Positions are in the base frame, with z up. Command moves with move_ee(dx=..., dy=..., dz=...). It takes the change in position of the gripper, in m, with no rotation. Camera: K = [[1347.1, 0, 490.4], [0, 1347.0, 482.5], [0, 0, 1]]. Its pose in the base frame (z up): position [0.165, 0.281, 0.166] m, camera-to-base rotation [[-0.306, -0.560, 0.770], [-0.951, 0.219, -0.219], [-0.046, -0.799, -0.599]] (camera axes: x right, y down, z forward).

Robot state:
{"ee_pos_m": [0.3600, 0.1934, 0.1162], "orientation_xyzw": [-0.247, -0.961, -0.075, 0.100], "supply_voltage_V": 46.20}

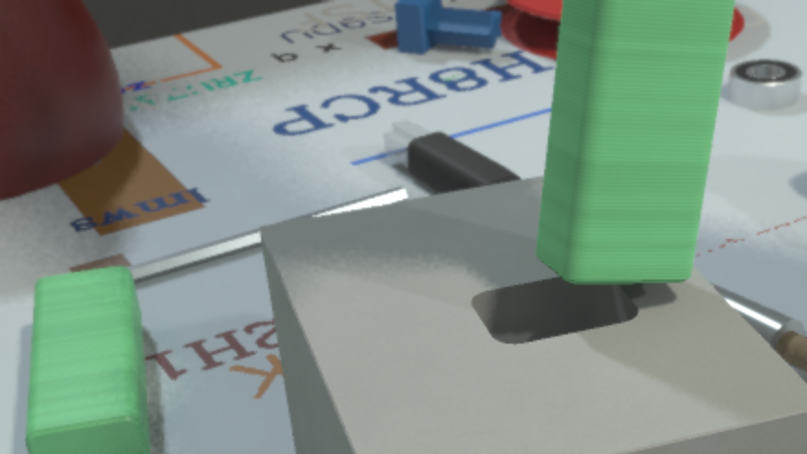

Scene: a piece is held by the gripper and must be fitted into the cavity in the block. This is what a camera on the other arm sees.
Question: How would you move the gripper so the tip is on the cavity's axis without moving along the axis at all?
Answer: move_ee(dx=0.0009, dy=0.0100, dz=0.0000)
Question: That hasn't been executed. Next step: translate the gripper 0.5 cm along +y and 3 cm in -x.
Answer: move_ee(dx=-0.0300, dy=0.0050, dz=0.0000)
